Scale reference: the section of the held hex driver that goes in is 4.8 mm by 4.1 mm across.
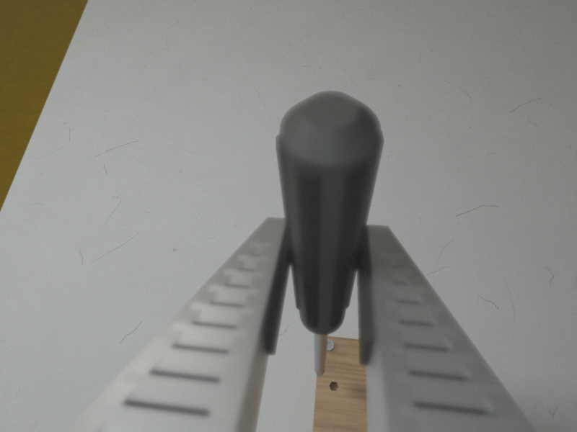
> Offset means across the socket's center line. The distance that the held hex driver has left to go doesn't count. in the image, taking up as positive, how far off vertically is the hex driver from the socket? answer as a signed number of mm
+1.2 mm
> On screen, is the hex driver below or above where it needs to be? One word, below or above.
above
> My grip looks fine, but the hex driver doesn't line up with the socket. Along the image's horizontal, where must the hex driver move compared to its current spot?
To the right of it.
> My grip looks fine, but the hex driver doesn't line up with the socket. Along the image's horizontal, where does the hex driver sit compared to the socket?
To the left of it.
